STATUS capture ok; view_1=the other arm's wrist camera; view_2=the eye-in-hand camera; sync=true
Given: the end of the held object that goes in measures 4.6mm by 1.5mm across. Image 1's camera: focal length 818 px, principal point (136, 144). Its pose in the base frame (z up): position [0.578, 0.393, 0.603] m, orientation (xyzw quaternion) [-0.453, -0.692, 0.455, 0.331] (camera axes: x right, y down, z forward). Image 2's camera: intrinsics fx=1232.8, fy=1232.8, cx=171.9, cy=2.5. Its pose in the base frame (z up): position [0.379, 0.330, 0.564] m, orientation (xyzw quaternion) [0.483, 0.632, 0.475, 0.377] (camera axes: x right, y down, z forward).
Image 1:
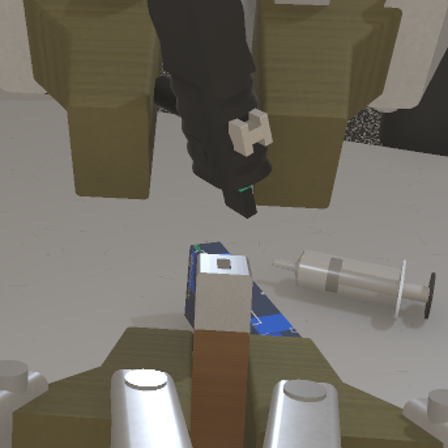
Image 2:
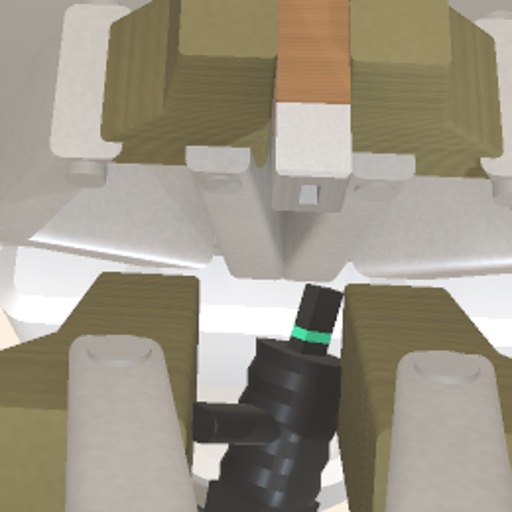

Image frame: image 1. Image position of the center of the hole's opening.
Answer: (223, 263)
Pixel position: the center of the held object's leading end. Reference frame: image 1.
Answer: (241, 209)
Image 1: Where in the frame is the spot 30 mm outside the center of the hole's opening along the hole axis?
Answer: (236, 25)
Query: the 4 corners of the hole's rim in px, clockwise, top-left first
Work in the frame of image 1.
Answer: (216, 258), (230, 259), (231, 269), (217, 268)
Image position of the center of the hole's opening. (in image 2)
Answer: (309, 194)
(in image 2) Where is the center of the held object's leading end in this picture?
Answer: (325, 287)
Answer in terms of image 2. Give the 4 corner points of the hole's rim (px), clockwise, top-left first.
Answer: (302, 184), (321, 185), (317, 204), (298, 203)
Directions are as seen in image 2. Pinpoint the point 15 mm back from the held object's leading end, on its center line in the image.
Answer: (278, 448)
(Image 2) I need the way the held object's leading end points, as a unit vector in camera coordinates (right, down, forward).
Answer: [0.30, -0.95, 0.12]
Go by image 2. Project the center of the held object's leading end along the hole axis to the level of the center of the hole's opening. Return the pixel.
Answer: (325, 207)
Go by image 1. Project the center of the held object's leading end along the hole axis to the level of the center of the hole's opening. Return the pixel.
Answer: (238, 271)
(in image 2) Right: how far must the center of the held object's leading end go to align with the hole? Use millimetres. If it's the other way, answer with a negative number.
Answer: -1.4
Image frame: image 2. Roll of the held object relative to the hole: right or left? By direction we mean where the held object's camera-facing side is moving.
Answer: left
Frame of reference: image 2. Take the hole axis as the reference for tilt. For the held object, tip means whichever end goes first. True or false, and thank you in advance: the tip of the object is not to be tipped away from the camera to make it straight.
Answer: False
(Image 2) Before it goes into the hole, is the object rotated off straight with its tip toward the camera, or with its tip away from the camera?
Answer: It's rotated with its tip toward the camera.
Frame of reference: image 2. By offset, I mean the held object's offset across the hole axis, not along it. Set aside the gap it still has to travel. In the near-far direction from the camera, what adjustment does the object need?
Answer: Move it nearer the camera.
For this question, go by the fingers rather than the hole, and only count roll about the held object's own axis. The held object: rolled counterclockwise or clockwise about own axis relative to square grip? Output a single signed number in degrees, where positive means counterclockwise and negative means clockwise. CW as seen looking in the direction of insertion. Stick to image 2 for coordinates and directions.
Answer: +34.7
